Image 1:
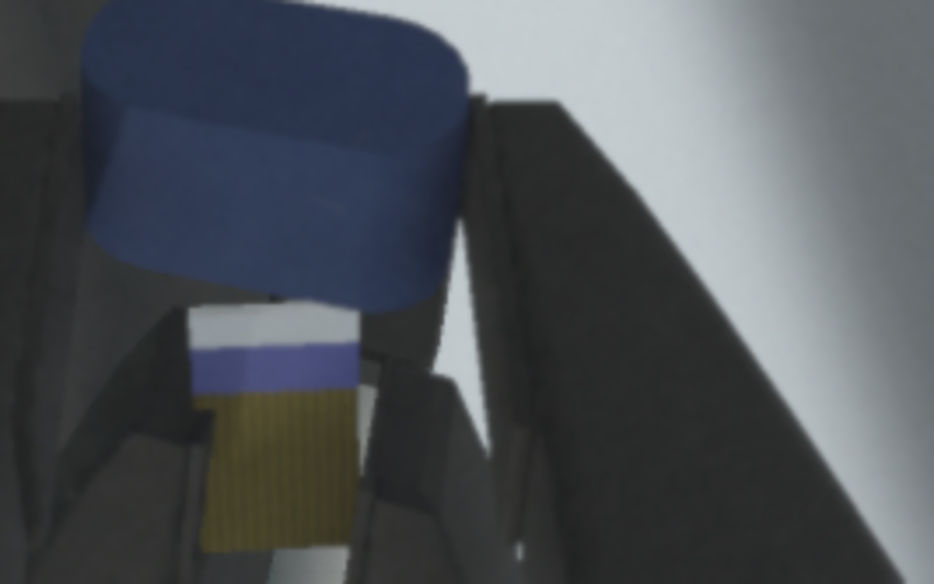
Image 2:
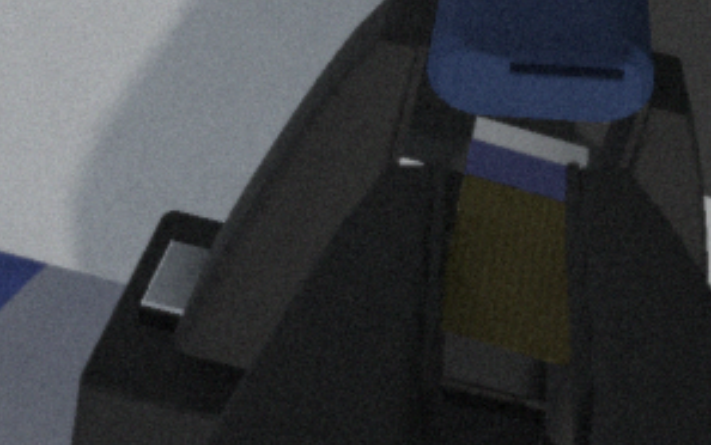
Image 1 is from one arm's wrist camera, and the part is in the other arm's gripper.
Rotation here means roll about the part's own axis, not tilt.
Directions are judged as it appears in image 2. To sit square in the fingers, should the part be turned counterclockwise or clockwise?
counterclockwise

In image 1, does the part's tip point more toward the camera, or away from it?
toward

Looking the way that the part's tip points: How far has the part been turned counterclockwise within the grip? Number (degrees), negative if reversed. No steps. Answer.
-14

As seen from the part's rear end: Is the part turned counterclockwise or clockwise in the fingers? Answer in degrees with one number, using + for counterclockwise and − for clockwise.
-14
